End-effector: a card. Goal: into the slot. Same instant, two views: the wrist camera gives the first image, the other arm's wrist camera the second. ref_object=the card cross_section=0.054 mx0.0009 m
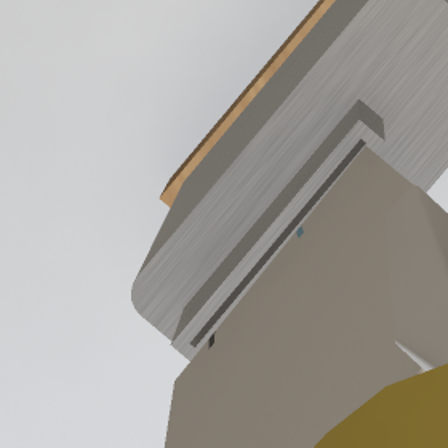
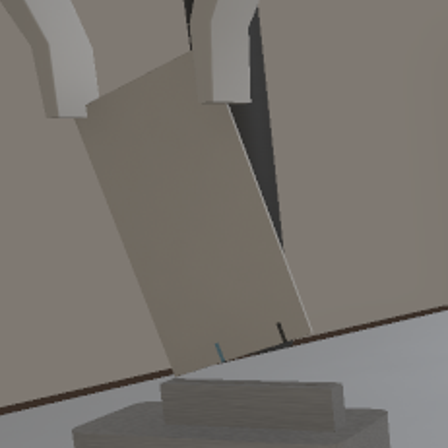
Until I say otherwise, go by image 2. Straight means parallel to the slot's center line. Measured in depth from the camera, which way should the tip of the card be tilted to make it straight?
Away from the camera
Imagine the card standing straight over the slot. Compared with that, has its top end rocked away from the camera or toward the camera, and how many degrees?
Away from the camera, 8 degrees.
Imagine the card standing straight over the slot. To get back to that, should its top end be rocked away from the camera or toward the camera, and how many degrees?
Toward the camera, 8 degrees.
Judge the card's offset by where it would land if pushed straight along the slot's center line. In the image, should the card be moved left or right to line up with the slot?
Right
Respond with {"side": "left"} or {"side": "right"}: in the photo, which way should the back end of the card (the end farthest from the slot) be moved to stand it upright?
{"side": "right"}
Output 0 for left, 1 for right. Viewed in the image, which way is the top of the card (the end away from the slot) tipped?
0
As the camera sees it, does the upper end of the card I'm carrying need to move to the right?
Yes
